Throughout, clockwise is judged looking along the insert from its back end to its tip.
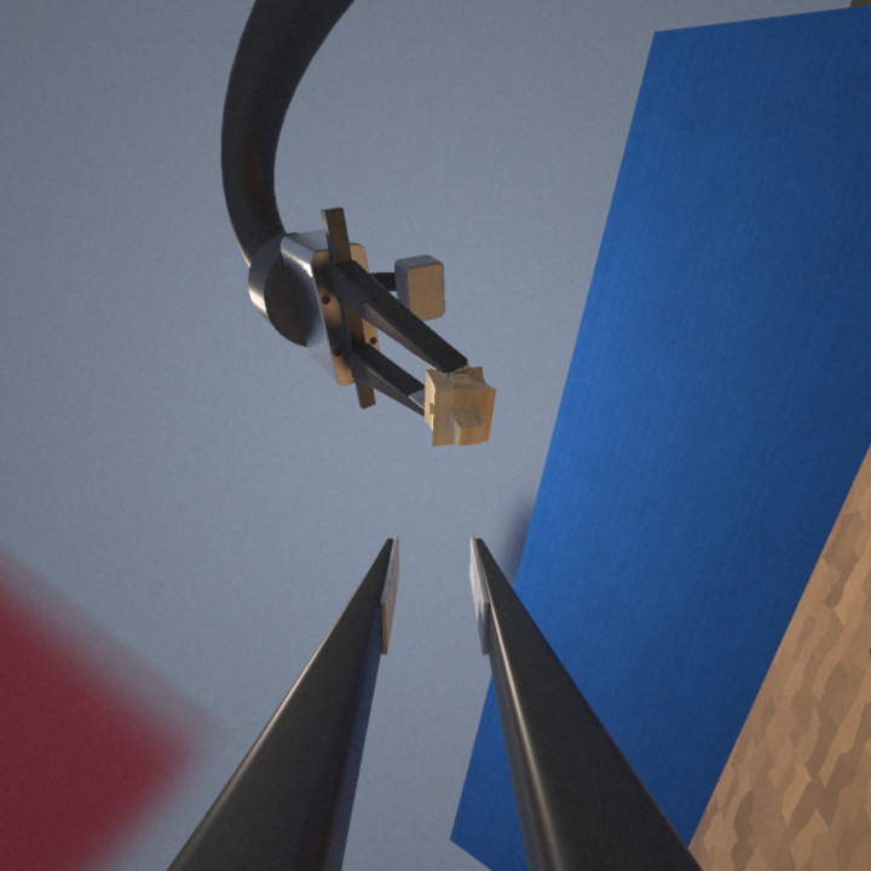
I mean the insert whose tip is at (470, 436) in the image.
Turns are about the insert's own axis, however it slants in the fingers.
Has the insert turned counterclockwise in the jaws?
Yes
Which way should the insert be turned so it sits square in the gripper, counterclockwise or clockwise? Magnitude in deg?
Clockwise, 5°
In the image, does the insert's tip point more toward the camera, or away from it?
Toward
